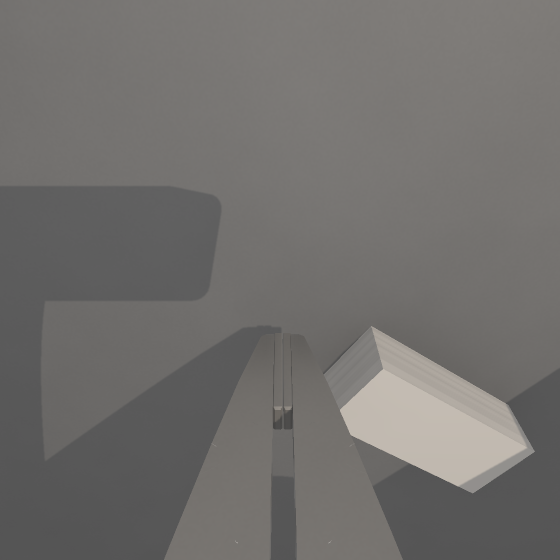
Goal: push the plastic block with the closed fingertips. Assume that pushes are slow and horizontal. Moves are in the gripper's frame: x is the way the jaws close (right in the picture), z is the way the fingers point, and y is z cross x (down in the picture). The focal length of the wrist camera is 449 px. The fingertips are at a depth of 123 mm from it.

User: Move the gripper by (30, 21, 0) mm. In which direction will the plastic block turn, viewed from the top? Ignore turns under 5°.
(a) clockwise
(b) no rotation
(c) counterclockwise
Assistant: b
